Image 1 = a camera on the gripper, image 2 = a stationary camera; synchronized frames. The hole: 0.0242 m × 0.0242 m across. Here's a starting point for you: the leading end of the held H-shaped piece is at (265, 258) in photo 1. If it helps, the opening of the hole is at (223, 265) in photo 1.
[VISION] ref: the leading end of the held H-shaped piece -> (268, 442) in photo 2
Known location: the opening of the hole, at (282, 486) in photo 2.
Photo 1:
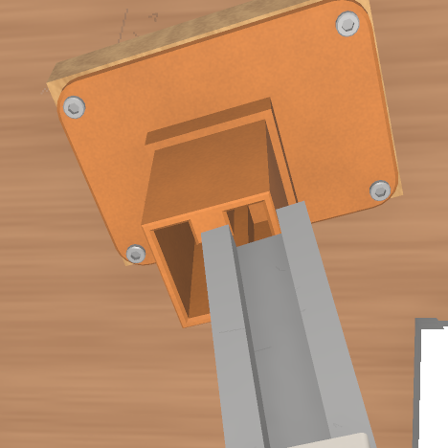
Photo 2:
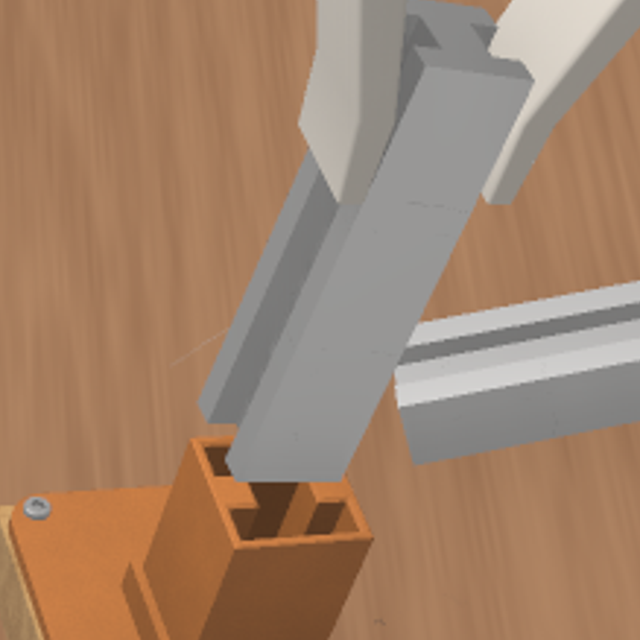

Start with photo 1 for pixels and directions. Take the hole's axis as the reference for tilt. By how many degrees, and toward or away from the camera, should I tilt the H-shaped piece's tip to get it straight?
4.5 degrees, away from the camera.
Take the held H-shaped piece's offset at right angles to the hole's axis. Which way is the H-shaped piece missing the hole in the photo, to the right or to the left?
It's missing it to the right.
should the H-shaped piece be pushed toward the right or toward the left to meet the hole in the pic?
toward the left
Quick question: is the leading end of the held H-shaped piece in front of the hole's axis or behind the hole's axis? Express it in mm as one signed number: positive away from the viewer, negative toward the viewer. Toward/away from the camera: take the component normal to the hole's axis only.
-3
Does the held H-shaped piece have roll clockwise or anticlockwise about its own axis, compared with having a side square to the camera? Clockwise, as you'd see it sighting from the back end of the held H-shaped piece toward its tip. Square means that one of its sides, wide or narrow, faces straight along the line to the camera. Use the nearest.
anticlockwise
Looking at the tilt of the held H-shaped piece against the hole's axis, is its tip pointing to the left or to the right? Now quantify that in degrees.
5.6 degrees left
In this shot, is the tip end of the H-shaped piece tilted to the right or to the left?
It's tilted to the left.
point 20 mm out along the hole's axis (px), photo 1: (221, 317)
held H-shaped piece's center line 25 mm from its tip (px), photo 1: (281, 334)
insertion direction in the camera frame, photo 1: [0.03, -0.63, 0.77]
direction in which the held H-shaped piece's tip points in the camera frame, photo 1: [-0.07, -0.69, 0.72]
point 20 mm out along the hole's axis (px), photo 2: (312, 414)
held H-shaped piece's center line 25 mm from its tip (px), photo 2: (313, 345)
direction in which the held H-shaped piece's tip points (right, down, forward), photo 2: [-0.44, 0.75, 0.49]
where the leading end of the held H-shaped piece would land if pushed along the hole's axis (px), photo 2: (265, 450)
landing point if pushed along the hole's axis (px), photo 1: (265, 253)
